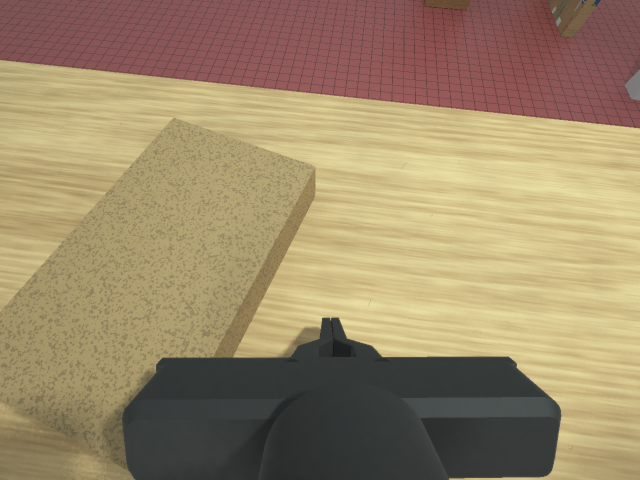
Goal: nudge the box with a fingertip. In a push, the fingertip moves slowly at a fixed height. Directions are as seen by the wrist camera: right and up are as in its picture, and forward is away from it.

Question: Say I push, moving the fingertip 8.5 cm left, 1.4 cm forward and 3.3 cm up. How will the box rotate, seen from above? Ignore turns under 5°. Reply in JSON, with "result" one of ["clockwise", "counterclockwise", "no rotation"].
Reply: {"result": "no rotation"}
